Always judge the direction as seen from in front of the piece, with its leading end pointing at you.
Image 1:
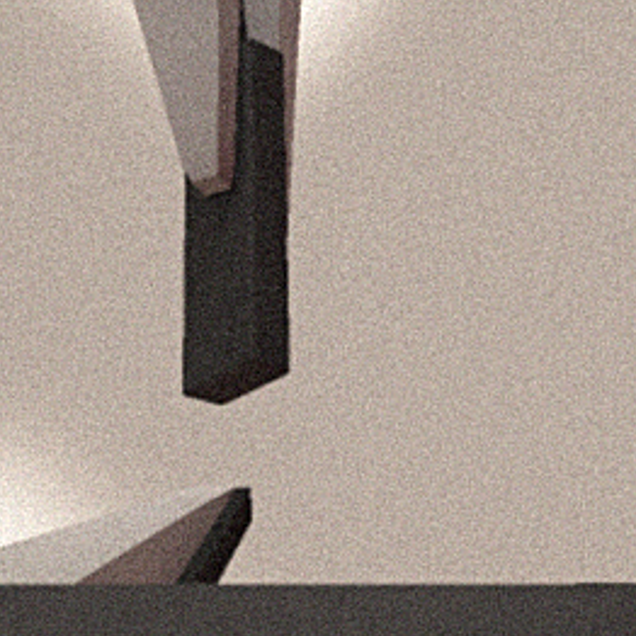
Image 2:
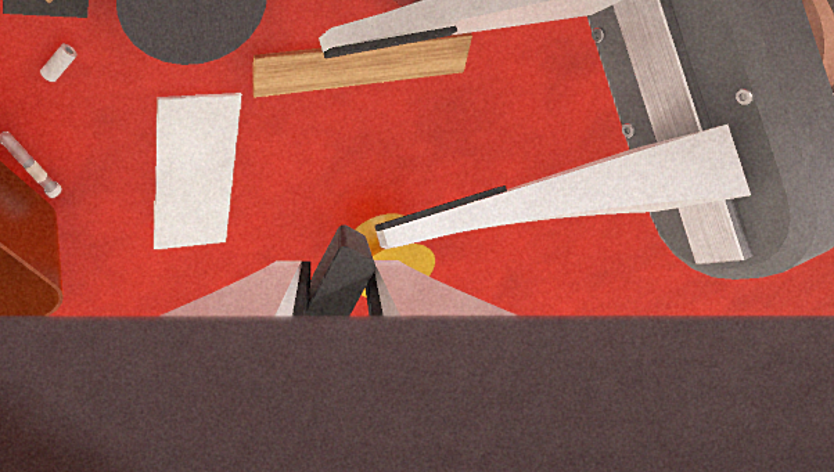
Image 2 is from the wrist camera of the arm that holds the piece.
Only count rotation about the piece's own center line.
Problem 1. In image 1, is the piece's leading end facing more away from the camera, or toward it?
toward

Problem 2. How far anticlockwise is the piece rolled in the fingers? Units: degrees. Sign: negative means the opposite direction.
+29
